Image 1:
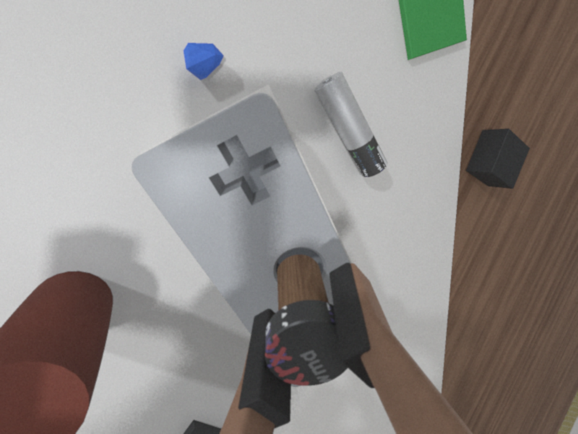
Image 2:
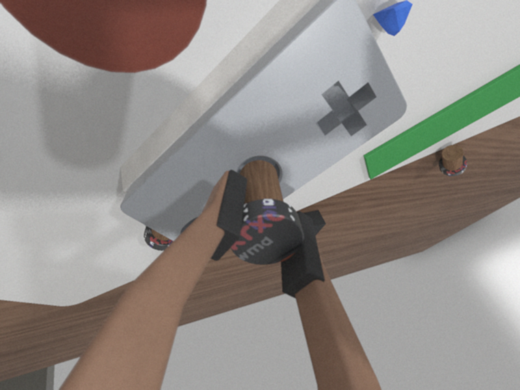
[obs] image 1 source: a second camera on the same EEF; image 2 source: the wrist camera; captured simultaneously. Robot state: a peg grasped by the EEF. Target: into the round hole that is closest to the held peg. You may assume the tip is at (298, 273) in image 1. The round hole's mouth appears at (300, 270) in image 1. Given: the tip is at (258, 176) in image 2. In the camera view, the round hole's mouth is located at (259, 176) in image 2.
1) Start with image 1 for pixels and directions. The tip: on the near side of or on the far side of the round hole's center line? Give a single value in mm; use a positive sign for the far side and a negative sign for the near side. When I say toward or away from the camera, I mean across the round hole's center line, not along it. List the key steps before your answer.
Image 1: tip at (298, 273), round hole at (300, 270)
Image 2: tip at (258, 176), round hole at (259, 176)
Let g be the gap along the axis, d the offset away from image 1's camera, and s the offset to the right in image 1
s ≈ -0.9 mm
In image 1 it looks 1.1 mm out along the axis: 0.57 g + 0.82 d = 1.1
In image 2 it looks -0.6 mm across the axis (right is positive): -0.95 d + 0.31 s = -0.6
Solving: g = 1.4 mm, d = 0.3 mm
Final answer: 0.3

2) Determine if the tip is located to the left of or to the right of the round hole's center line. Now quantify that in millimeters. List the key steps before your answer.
Tip at (298, 273), round hole at (300, 270)
Gap along the axis ≈ 1.5 mm
Pushed straight in, it lands at (298, 271)
Its miss has a component of 2.0 px left
Scale that way ≈ 2.14 px/mm
Offset = 2.0 / 2.14 = 0.9 mm
Final answer: left, 0.9 mm
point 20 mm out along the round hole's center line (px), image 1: (305, 298)
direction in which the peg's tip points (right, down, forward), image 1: [-0.06, -0.40, 0.92]
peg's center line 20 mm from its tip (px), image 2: (261, 200)
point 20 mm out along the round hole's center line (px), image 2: (262, 200)
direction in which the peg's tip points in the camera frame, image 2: [-0.08, -0.62, 0.78]
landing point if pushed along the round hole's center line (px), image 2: (258, 174)

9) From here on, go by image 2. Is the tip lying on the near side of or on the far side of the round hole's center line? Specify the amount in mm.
near side, 0.8 mm

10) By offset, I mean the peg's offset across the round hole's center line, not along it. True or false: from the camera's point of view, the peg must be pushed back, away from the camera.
True
